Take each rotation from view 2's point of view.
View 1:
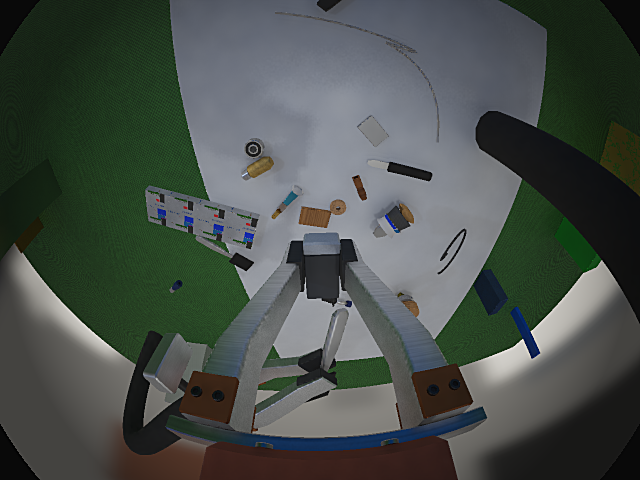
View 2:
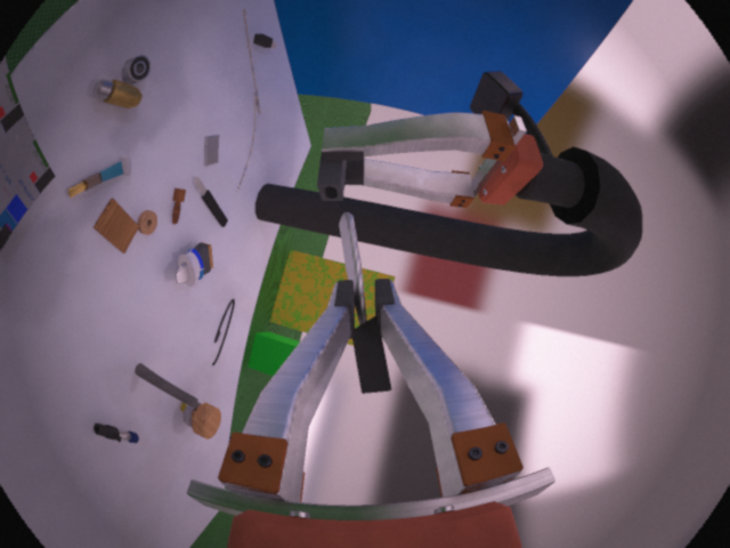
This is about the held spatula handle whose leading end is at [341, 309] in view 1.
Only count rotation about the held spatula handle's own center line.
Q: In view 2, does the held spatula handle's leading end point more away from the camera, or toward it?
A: away

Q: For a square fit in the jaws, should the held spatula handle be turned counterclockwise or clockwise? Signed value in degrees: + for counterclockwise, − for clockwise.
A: 27.5
